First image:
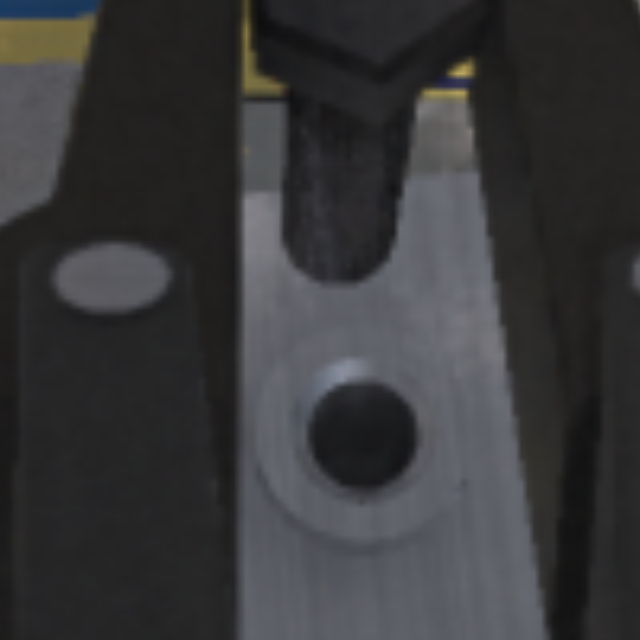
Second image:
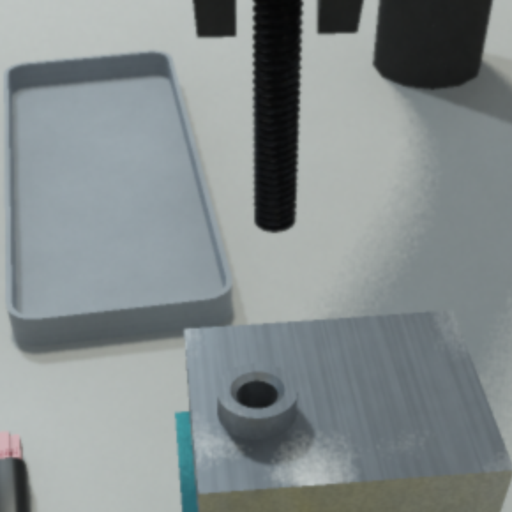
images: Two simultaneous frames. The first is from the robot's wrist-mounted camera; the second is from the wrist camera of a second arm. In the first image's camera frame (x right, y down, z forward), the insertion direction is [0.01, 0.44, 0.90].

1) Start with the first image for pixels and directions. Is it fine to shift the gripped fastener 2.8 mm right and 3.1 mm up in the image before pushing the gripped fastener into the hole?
No. That move goes the wrong way. Shift the gripped fastener 2.8 mm right and 3.1 mm down in the image. Then slide it straight in.
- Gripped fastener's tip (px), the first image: [338, 233]
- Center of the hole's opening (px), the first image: [363, 430]
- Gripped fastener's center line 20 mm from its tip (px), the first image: [348, 133]
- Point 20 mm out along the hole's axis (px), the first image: [370, 368]
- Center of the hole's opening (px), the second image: [257, 389]
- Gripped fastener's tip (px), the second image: [274, 221]
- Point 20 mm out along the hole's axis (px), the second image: [258, 317]
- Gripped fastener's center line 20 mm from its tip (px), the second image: [276, 115]
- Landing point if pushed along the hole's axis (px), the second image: [269, 399]
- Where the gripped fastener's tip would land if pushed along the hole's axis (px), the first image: [330, 393]
